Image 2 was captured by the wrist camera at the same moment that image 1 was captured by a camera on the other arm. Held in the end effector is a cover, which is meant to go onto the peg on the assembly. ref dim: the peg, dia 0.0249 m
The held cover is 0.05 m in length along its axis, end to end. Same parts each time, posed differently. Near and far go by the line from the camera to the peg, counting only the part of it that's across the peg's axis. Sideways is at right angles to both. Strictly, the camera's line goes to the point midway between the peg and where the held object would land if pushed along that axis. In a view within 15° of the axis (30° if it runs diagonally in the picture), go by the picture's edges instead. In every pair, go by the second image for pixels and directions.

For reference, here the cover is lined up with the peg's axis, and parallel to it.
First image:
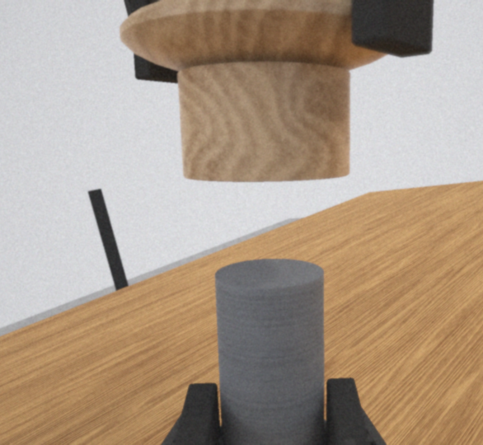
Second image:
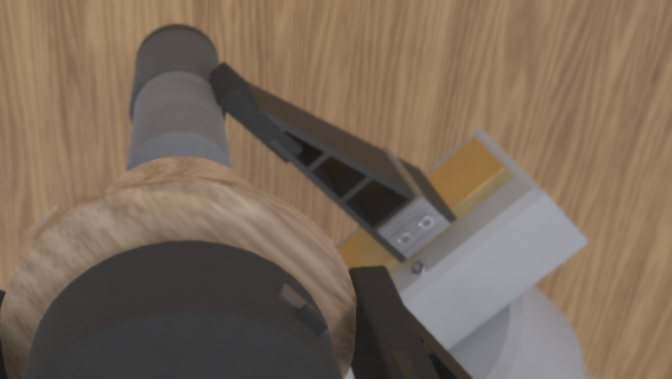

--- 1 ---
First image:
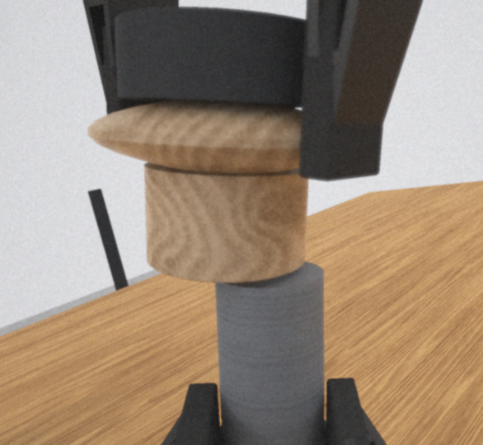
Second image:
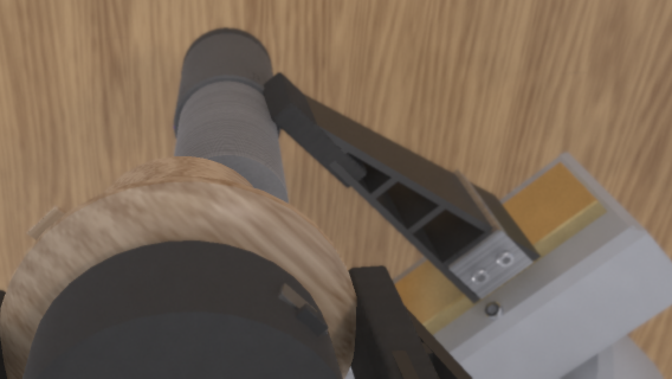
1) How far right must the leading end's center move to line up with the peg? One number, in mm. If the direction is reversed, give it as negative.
+9.2
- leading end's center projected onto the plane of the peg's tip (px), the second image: [181, 228]
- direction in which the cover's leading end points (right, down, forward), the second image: [-0.08, -0.33, 0.94]

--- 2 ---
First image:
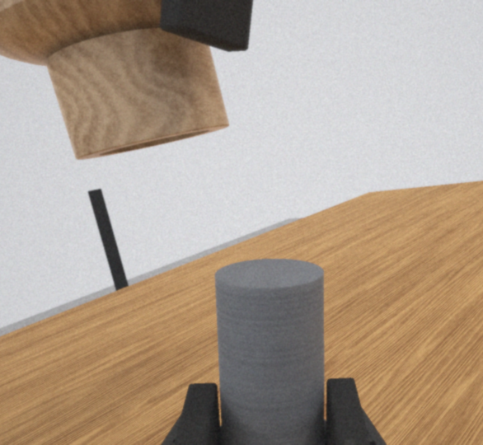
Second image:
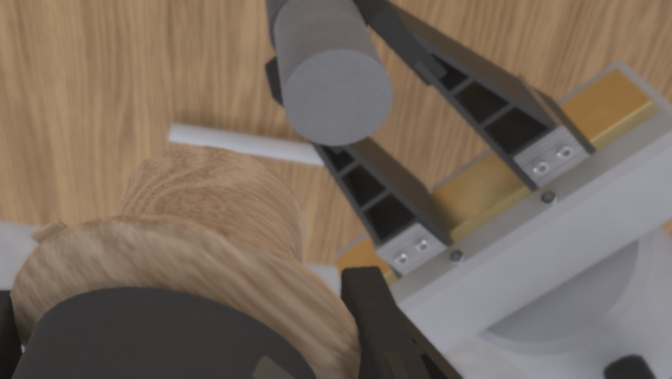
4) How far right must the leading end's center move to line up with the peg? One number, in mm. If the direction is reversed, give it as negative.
+28.7
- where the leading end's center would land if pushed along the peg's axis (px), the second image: [216, 135]
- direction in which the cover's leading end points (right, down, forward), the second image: [0.16, -0.55, 0.82]

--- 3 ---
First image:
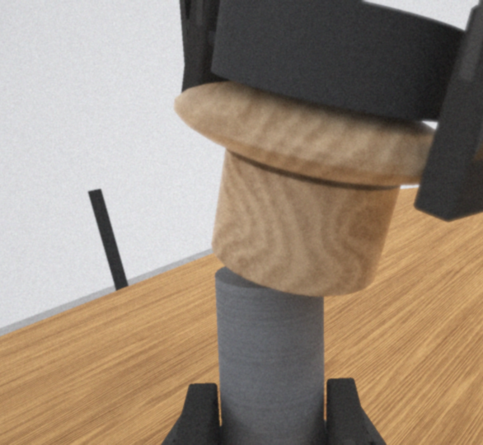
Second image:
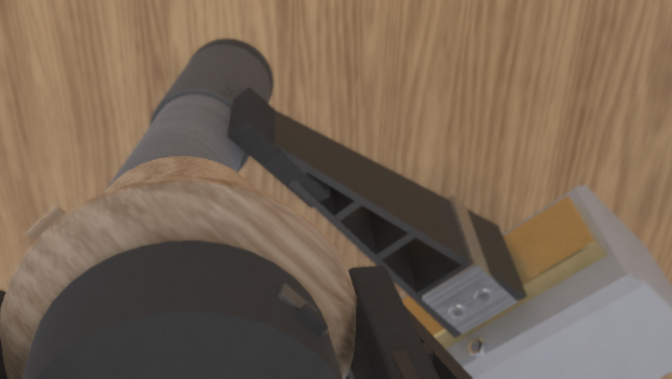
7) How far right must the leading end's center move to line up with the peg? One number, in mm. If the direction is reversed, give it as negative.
-6.0
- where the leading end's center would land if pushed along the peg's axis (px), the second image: [186, 223]
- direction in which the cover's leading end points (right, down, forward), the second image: [-0.08, -0.33, 0.94]

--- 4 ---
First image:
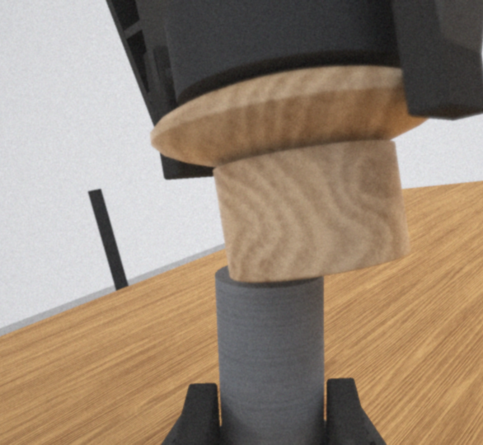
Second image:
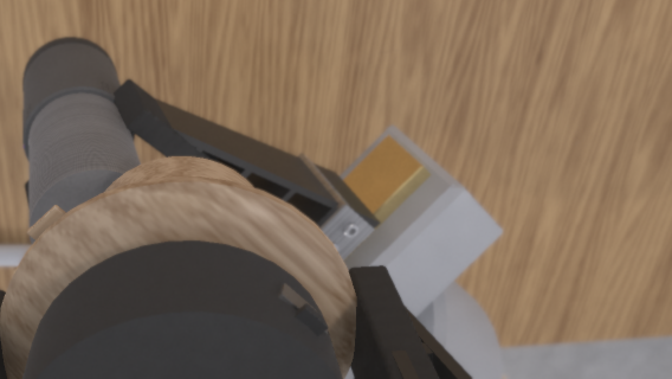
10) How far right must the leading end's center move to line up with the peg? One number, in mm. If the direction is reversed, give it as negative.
-15.8
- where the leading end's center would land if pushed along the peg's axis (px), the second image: [175, 222]
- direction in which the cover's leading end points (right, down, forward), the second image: [-0.08, -0.33, 0.94]
